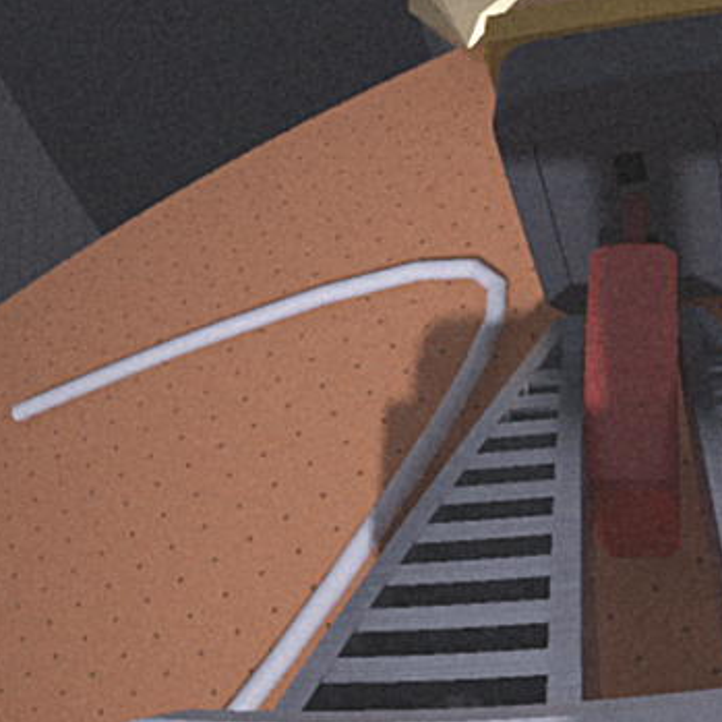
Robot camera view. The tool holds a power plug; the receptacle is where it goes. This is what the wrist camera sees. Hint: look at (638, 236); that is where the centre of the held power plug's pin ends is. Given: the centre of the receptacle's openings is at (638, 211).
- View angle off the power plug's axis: 54.8°
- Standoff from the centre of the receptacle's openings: 8 mm
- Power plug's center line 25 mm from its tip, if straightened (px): (647, 333)
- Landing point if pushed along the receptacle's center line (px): (635, 210)

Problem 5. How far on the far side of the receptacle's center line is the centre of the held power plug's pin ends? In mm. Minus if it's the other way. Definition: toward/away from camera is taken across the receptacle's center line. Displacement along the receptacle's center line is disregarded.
0

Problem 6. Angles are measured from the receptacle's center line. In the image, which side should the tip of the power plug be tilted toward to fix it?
Left

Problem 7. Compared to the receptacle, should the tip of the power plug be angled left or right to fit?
Left.

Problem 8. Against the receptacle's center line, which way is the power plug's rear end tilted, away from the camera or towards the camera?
Away

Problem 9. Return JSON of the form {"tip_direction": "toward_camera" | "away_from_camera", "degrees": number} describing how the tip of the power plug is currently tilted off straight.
{"tip_direction": "toward_camera", "degrees": 11.6}

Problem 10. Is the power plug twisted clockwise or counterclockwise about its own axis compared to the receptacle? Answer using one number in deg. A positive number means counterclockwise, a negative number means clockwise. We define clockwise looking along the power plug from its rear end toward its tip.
-5.5

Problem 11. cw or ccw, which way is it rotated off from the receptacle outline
cw
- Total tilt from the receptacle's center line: 12.6°
